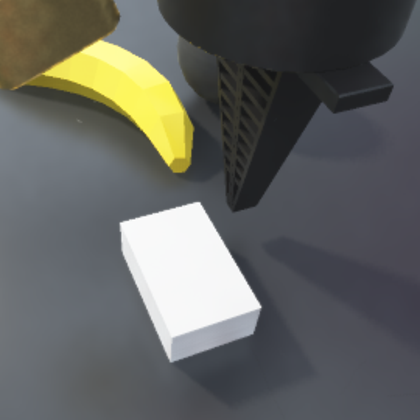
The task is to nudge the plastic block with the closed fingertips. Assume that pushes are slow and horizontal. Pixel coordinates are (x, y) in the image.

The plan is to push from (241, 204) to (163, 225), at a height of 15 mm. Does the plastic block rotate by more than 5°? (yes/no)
yes
